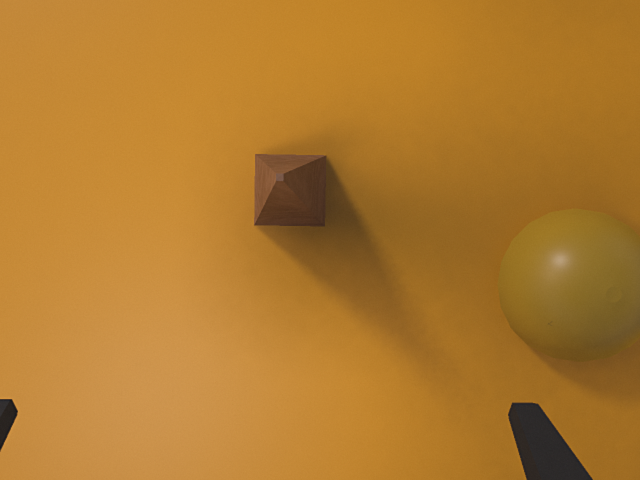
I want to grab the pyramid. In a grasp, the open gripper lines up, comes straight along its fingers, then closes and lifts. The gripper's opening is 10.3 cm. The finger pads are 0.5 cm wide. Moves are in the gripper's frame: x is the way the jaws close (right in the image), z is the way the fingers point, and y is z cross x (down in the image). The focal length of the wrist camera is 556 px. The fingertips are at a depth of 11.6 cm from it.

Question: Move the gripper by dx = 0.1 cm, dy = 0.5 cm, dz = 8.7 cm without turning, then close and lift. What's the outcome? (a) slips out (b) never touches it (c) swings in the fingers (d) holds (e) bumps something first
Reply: b

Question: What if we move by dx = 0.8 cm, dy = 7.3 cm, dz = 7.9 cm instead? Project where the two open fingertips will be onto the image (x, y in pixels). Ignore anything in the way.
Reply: (179, 353) and (436, 355)

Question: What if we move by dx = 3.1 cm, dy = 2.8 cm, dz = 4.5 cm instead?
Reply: (212, 337) and (550, 339)

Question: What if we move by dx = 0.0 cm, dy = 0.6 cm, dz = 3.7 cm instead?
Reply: (82, 304) and (467, 307)
